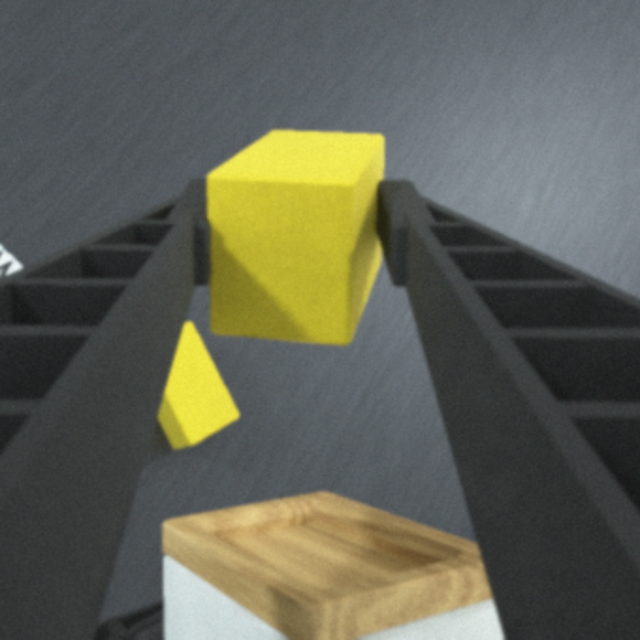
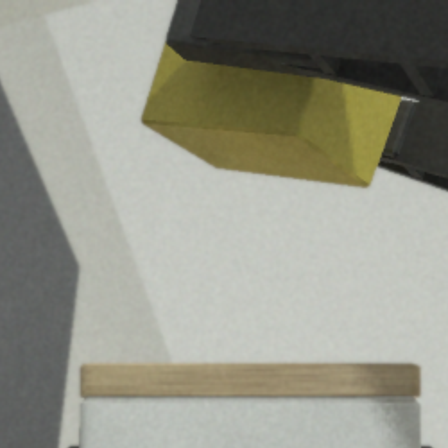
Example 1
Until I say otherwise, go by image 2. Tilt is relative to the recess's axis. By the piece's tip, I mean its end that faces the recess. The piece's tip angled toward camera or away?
away

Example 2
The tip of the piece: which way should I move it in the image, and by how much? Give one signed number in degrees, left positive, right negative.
-19°

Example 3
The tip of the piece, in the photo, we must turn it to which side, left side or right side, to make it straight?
right

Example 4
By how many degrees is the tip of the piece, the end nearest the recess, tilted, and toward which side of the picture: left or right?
19° to the left
